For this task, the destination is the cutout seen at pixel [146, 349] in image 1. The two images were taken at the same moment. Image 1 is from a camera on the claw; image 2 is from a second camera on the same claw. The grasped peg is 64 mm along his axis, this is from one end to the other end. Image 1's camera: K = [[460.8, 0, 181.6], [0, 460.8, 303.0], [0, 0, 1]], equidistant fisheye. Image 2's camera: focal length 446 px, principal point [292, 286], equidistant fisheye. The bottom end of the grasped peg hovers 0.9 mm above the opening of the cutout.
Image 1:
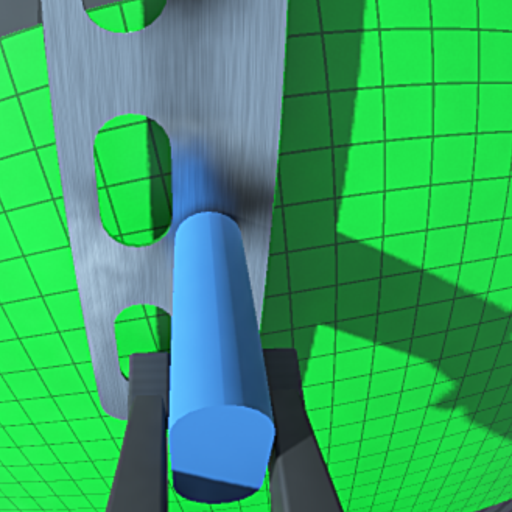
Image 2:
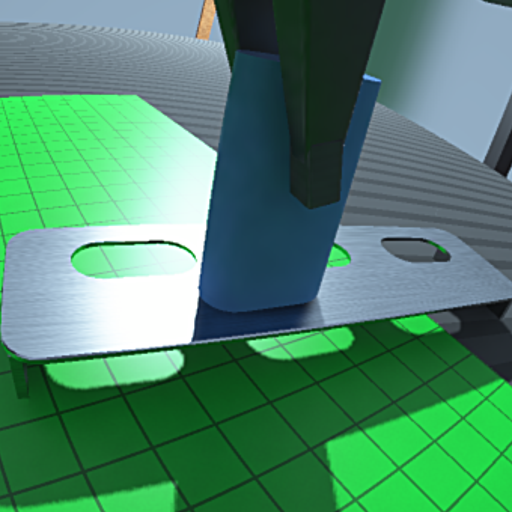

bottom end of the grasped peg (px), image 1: [208, 268]
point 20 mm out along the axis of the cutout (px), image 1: [143, 394]
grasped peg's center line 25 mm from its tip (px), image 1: [212, 326]
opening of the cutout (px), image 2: [135, 257]
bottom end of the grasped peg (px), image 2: [260, 287]
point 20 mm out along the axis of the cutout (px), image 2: [141, 196]
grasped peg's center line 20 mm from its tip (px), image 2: [274, 227]
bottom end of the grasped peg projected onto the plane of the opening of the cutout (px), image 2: [259, 290]
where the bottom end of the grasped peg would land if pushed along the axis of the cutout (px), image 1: [208, 266]

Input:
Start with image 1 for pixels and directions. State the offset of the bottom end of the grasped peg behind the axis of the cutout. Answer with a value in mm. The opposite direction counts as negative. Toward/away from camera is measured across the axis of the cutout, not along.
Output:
-33.1

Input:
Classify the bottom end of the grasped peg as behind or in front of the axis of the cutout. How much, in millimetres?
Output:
33.1 mm in front

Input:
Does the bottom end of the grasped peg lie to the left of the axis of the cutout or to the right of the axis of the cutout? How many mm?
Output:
19.6 mm right

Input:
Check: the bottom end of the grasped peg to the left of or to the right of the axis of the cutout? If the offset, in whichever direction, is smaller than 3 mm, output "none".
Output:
right

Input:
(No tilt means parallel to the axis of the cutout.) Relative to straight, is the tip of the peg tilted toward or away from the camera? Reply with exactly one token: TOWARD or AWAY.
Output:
TOWARD

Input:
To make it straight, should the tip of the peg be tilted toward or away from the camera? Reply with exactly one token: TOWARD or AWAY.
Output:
AWAY

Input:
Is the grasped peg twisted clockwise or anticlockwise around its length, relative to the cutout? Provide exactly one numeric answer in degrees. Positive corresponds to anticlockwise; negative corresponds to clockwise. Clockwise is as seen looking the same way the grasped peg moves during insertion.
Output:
0.8
